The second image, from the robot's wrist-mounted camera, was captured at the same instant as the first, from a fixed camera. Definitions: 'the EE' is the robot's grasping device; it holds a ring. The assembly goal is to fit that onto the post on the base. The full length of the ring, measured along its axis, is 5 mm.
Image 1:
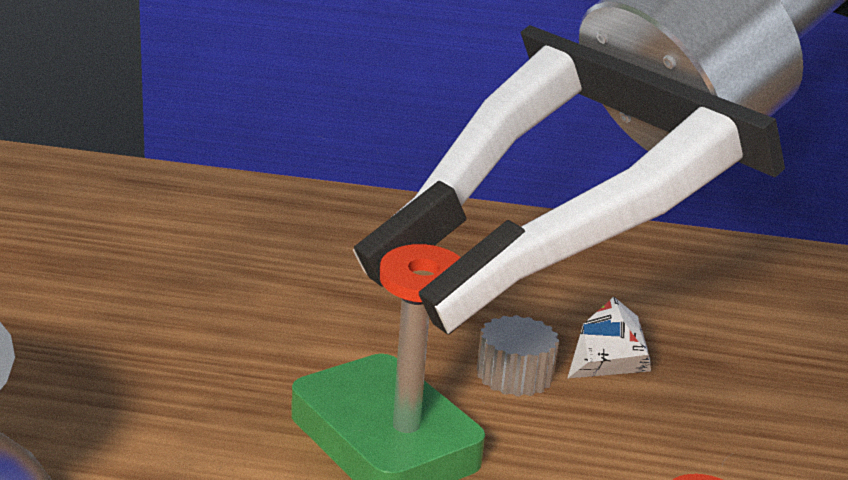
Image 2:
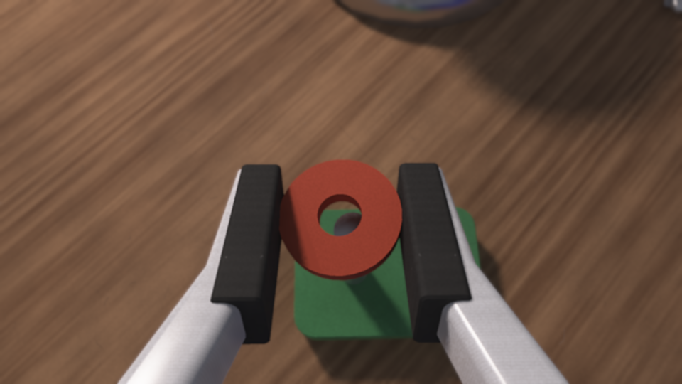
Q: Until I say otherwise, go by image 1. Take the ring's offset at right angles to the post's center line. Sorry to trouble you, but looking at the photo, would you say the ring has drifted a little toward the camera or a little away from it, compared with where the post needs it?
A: toward
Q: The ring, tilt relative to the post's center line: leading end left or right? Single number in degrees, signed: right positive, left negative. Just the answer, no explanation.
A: 0.0
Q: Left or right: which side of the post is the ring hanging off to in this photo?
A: right
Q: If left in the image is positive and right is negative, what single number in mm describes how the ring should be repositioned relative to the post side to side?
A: +1.8 mm
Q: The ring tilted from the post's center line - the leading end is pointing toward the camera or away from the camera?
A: Away
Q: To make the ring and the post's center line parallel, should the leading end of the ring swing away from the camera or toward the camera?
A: Toward
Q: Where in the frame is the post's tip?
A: [416, 297]
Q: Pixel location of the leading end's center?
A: [423, 278]
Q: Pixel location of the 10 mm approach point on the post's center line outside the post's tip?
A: [418, 272]
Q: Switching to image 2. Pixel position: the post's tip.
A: [352, 230]
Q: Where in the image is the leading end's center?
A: [341, 221]
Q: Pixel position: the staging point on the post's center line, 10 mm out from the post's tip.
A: [352, 218]
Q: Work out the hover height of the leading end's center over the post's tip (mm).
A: 8.7
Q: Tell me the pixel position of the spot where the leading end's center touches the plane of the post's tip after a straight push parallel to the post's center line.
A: [342, 231]
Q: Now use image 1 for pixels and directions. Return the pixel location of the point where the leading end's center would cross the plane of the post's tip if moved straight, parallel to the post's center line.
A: [421, 301]
